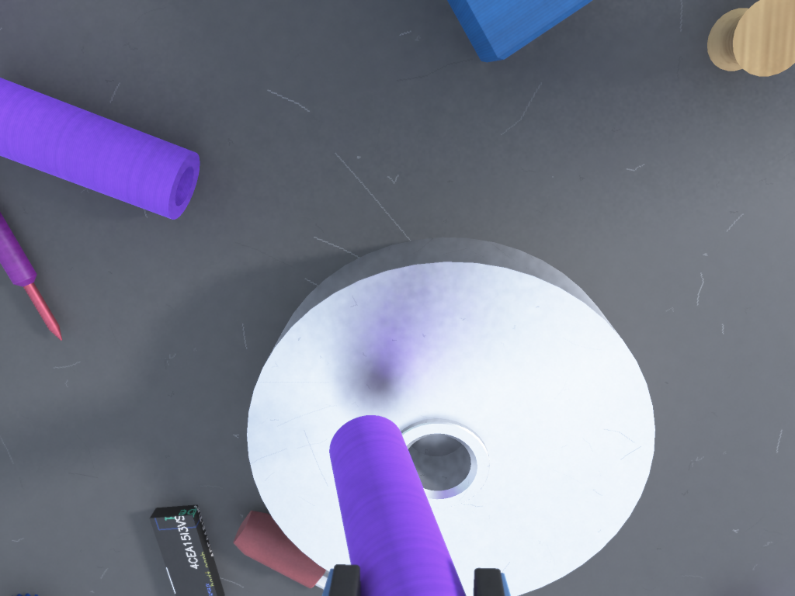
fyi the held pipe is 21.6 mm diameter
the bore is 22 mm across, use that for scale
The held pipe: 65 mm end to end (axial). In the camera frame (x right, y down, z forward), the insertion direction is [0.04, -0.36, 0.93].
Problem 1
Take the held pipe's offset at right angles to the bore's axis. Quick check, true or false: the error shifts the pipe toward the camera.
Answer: True
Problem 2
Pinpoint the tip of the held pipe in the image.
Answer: (366, 447)
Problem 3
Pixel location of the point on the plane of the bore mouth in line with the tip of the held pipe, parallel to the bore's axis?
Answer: (371, 416)
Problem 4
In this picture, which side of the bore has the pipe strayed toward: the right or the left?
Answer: It has strayed toward the left.
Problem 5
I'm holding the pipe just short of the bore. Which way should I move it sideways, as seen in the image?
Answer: Right.
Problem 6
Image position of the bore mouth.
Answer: (437, 467)
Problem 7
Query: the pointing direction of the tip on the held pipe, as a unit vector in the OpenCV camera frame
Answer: [-0.22, -0.36, 0.91]
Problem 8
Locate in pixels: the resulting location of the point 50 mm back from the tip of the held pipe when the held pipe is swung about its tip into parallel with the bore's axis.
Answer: (345, 589)
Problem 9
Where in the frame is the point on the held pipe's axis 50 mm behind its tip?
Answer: (407, 587)
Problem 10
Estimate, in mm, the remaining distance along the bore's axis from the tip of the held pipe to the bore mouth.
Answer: 16.0 mm
